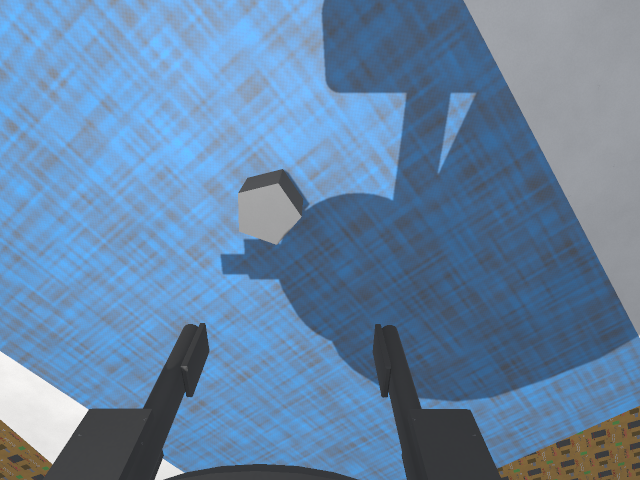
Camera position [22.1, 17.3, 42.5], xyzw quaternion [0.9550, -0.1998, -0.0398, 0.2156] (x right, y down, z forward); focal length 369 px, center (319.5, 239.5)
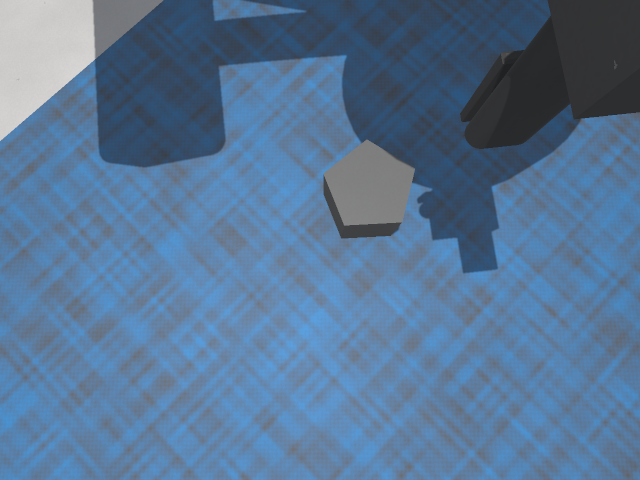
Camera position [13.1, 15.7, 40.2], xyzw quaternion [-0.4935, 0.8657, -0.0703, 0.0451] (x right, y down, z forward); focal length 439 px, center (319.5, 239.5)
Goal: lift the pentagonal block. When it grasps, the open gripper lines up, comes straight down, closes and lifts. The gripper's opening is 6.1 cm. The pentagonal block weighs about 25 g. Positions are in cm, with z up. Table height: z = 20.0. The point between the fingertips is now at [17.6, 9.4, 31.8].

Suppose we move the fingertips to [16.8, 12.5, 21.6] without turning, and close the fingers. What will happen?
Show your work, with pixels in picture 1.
Open fingertips: [214, 188] and [318, 189]
Their height above the table: 1.6 cm
Way in: clear.
The fingers overlap it by 1.5 cm from their tips.
Width at the pads: 3.1 cm
Once gripped, the pads press on it about 20° from head-on.
Weight: about 25 g
Center of mass: [269, 205], 1.1 cm horizontally from the middle of where it's gripped
The pads can hold that.
Answer: It's held firmly, and lifts cleanly.

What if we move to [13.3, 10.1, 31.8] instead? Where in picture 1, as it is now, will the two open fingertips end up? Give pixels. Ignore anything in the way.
[98, 359] and [259, 360]

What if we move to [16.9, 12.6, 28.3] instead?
[175, 231] and [320, 233]

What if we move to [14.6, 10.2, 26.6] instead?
[173, 276] and [296, 277]

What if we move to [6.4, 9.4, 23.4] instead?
[86, 305] and [185, 305]

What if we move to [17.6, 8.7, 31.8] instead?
[217, 349] and [379, 350]

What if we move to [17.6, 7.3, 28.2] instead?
[250, 318] and [377, 318]
